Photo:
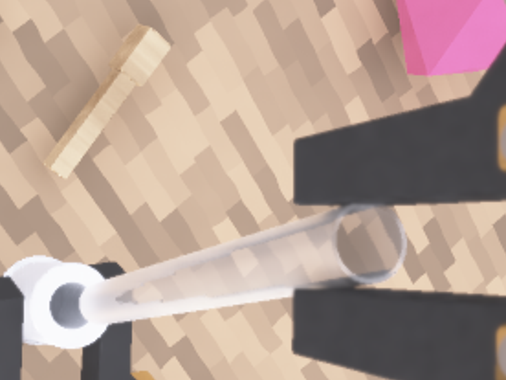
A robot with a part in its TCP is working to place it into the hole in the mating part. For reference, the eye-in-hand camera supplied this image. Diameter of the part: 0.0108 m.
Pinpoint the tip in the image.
(100, 303)

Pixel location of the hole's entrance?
(72, 305)

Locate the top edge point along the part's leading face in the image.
(103, 282)

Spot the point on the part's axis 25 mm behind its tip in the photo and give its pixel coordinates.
(125, 298)

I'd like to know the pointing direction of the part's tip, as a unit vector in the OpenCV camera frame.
[-0.33, 0.09, 0.94]

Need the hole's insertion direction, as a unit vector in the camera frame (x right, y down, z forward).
[-0.42, -0.01, 0.91]

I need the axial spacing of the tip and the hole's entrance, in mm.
22

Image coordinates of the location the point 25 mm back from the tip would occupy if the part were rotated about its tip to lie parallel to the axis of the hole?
(135, 308)

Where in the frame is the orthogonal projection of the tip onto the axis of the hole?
(98, 309)

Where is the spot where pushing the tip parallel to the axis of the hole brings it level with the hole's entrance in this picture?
(74, 299)

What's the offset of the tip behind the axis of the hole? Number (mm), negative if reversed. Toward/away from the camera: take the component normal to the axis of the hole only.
0

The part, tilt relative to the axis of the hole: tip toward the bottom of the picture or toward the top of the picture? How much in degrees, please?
5 degrees down

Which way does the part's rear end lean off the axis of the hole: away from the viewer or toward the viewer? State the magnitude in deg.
6 degrees toward

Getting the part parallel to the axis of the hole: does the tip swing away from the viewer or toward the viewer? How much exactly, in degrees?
6 degrees toward
